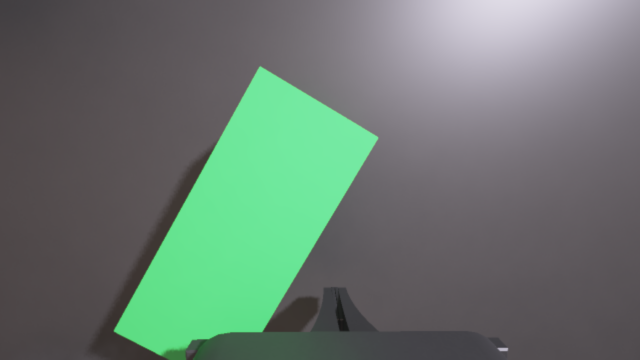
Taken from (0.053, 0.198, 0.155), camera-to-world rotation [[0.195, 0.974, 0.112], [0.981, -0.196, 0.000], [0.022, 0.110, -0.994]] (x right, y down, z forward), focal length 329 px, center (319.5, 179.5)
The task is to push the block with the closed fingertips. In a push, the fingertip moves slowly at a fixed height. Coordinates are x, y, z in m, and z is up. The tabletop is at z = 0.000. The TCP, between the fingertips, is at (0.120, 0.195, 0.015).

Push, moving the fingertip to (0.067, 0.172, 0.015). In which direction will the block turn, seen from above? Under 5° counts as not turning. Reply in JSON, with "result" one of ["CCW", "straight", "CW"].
{"result": "CCW"}

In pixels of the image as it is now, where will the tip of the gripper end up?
(260, 188)

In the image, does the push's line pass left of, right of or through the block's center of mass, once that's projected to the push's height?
Right of it

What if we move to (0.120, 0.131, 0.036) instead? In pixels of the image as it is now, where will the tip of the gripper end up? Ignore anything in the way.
(176, 352)
